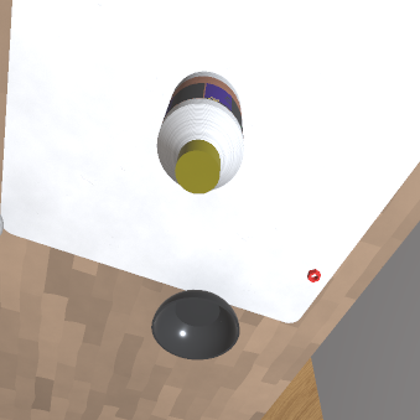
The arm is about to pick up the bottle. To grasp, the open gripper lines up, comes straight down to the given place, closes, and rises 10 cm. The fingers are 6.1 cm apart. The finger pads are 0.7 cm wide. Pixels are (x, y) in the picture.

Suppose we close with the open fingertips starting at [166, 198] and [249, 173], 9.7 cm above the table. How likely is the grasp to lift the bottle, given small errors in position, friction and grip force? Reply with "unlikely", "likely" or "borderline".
unlikely
